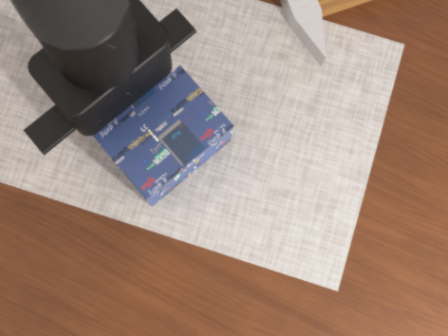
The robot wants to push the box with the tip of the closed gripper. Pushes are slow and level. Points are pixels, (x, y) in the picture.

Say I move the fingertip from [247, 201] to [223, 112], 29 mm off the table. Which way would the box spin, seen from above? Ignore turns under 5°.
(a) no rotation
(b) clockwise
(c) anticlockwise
c
